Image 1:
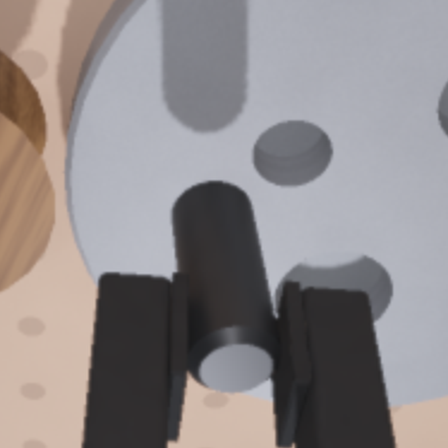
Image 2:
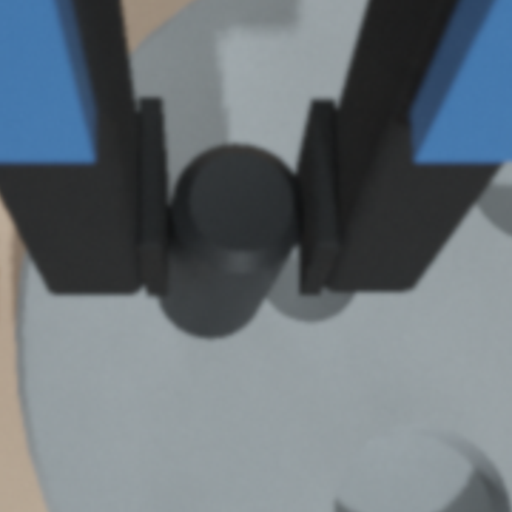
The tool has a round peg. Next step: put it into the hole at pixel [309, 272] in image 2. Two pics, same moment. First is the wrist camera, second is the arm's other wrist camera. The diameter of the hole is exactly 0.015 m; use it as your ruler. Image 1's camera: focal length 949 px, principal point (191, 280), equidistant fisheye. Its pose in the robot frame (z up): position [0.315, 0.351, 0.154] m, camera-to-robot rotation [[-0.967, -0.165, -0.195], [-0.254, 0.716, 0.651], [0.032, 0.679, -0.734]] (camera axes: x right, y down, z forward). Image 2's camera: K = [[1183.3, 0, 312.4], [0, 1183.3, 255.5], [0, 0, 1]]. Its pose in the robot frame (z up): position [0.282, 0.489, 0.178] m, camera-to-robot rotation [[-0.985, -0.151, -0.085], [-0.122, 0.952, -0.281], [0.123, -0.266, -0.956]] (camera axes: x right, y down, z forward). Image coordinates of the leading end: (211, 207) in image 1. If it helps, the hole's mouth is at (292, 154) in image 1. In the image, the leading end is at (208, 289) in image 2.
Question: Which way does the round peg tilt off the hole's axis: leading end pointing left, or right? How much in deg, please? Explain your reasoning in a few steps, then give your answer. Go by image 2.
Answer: Leading end at (208, 289)
30 mm back along its center line: (233, 224)
If it were straight, that would be at (219, 224)
The difference has a component of 14.0 px right
At about 9.1 px/mm, that's 14.0 / 9.1 = 1.5 mm
Its rear end leans asin(1.5 / 30) = 3° that way, so its leading end points left
Answer: Left, 3°

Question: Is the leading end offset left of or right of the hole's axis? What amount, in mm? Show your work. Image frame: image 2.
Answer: Leading end at (208, 289), hole at (309, 272)
Gap along the axis ≈ 10.7 mm
Pushed straight in, it lands at (205, 307)
Its miss has a component of 102.9 px left
Scale that way ≈ 6.92 px/mm
Offset = 102.9 / 6.92 = 14.9 mm
Answer: Left, 14.9 mm

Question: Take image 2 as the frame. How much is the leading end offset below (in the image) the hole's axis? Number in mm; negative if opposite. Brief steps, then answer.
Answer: Leading end at (208, 289), hole at (309, 272)
Gap along the axis ≈ 10.7 mm
Pushed straight in, it lands at (205, 307)
Its miss has a component of 38.0 px down in the image
Scale that way ≈ 6.73 px/mm
Offset = 38.0 / 6.73 = 5.6 mm
Answer: 5.6

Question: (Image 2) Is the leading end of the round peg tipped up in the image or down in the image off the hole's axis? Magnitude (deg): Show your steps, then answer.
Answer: Leading end at (208, 289)
30 mm back along its center line: (233, 224)
If it were straight, that would be at (219, 224)
The difference has a component of 0.2 px up in the image
At about 8.68 px/mm, that's 0.2 / 8.68 = 0.0 mm
Its rear end leans asin(0.0 / 30) = 0° that way
Answer: 0°
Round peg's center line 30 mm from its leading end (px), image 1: (230, 330)
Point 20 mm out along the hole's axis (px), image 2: (327, 233)
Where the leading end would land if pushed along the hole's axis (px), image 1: (208, 171)
